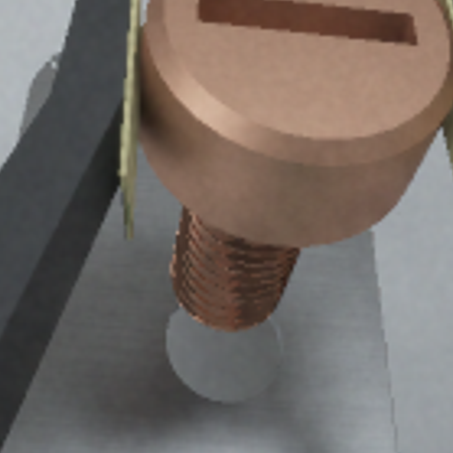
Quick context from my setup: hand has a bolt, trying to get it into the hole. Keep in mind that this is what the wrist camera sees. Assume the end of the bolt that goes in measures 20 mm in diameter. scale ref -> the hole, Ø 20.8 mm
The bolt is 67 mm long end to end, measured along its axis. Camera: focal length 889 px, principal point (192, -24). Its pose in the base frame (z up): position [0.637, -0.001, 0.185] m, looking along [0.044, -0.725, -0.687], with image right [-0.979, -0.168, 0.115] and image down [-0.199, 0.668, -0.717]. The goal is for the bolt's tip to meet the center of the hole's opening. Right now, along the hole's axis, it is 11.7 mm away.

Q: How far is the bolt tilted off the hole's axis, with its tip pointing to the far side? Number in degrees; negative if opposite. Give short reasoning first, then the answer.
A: Tip at (226, 277)
50 mm back along its center line: (280, 102)
If it were straight, that would be at (280, 94)
The difference has a component of 7.8 px to the near side
At about 5.82 px/mm, that's 7.8 / 5.82 = 1.3 mm
Its rear end leans asin(1.3 / 50) = 1° that way, so its tip points to the far side
So: 1
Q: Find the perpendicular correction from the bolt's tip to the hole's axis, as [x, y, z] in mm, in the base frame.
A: [-2.1, 5.5, 0.0]
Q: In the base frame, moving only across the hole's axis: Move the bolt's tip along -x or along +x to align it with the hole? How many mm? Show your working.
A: Move right ≈ 2.8 mm, along [-0.99, 0.14, 0.00]
Move to the far side ≈ -5.1 mm, along [-0.14, -0.99, 0.00]
x: 2.8 × -0.99 + -5.1 × -0.14 = -2.1 mm
So: -x, 2.1 mm
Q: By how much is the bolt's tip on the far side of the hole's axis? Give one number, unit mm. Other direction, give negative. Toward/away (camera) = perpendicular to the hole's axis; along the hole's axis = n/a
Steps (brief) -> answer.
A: Tip at (226, 277), hole at (224, 340)
Gap along the axis ≈ 11.7 mm
Pushed straight in, it lands at (217, 309)
Its miss has a component of 27.6 px to the far side
Scale that way ≈ 5.37 px/mm
Offset = 27.6 / 5.37 = 5.1 mm
So: 5.1
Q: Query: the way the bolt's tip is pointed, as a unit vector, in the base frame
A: [0.00, -0.03, -1.00]
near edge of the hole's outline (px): (207, 398)
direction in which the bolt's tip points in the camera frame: [-0.11, 0.70, 0.71]
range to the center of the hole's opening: 16.9 cm
